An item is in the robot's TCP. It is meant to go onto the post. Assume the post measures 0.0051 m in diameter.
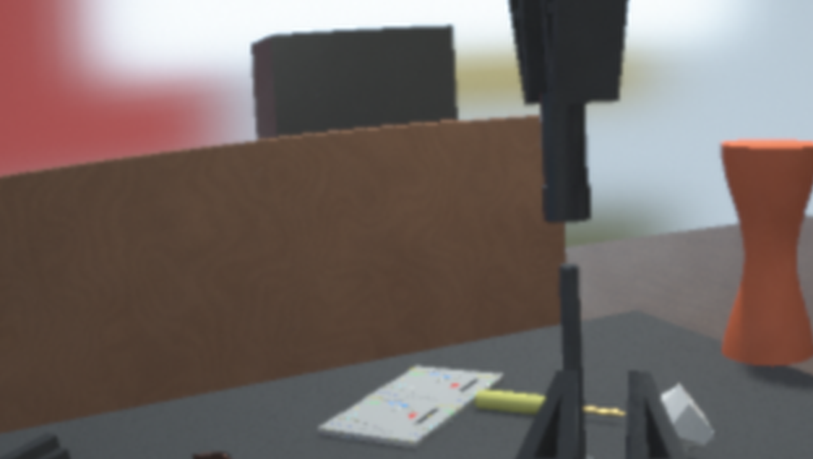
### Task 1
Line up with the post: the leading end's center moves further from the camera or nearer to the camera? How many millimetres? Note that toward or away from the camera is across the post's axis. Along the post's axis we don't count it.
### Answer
Hard to tell from this view: probably between 6.0 mm nearer and 7.0 mm further. I'd look again from closer, or from another side.

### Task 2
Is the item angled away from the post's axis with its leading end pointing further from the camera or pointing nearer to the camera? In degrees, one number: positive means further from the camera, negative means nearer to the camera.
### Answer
0

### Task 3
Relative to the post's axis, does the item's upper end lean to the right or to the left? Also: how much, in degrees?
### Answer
0 degrees

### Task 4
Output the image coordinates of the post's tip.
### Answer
(568, 265)

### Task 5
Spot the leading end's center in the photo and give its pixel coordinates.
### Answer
(567, 219)

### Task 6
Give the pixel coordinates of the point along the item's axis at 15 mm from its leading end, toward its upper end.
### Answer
(564, 157)

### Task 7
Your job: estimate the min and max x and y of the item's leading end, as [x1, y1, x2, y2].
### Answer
[543, 215, 592, 223]

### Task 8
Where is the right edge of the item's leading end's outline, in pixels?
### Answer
(592, 218)

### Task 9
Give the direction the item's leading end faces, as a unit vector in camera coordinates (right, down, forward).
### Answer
[0.04, 0.96, 0.27]

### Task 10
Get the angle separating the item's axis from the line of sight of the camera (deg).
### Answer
81

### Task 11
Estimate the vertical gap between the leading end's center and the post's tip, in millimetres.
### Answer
11.2

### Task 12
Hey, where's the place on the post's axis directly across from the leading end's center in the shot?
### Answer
(566, 219)

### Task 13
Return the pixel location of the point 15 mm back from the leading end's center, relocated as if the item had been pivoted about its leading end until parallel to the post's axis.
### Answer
(565, 157)

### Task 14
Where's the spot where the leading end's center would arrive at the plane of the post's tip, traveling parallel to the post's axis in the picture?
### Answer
(569, 264)
